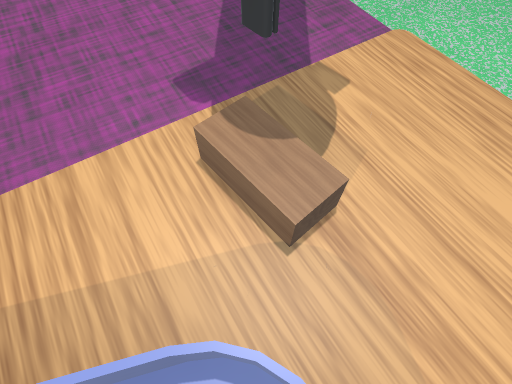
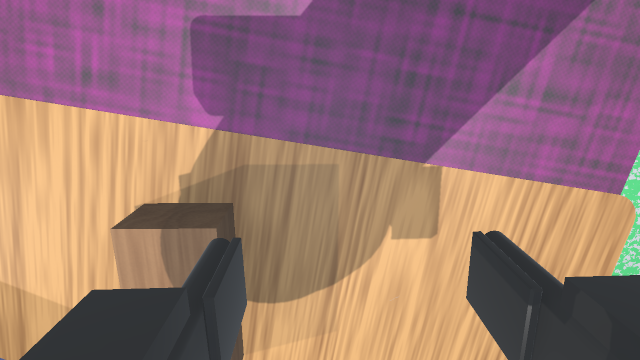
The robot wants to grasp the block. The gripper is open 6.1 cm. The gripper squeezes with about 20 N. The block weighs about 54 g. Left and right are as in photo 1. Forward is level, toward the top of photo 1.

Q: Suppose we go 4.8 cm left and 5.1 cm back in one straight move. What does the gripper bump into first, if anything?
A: Nothing
